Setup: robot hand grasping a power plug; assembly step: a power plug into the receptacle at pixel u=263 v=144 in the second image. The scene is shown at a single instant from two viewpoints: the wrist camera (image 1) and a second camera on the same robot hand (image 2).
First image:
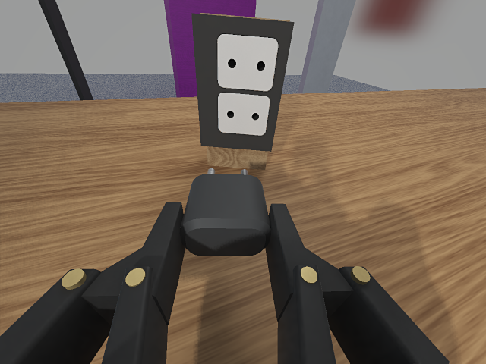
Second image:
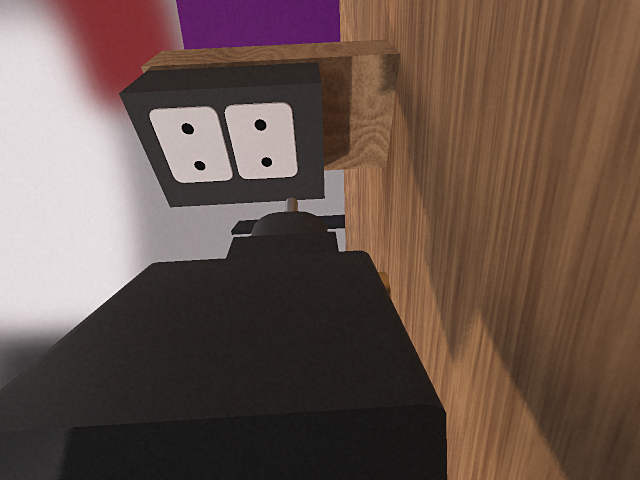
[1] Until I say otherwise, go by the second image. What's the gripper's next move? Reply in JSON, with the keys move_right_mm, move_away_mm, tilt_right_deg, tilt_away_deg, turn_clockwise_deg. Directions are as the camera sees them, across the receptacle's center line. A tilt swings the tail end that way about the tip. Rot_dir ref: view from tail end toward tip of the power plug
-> {"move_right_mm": -15.5, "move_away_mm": -2.5, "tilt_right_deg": 1, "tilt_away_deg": 5, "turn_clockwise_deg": 0}

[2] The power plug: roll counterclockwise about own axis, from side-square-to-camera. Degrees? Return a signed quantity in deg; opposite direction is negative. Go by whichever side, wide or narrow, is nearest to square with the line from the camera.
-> +7

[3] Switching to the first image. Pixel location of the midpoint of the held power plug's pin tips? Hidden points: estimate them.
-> (227, 171)

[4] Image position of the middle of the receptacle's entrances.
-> (242, 115)

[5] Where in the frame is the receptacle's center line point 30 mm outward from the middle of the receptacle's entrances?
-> (241, 131)

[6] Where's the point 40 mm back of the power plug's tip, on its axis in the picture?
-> (226, 225)

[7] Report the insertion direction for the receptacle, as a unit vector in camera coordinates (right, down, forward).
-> [0.04, -0.61, 0.79]

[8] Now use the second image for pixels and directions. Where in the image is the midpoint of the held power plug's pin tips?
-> (294, 224)

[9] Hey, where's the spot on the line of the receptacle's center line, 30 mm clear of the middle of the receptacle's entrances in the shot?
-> (257, 177)

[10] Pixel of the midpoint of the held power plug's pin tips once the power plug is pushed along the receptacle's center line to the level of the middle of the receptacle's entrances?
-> (295, 153)

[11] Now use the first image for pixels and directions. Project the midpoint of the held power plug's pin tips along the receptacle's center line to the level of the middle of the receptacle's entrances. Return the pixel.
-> (234, 133)
